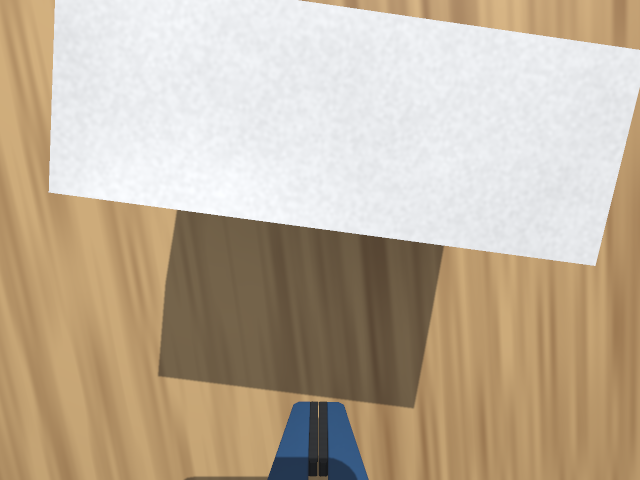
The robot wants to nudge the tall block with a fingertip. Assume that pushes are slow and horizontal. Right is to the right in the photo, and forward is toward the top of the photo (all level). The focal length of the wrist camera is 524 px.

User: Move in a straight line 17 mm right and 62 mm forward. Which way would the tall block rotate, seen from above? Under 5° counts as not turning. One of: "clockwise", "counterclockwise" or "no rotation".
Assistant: counterclockwise
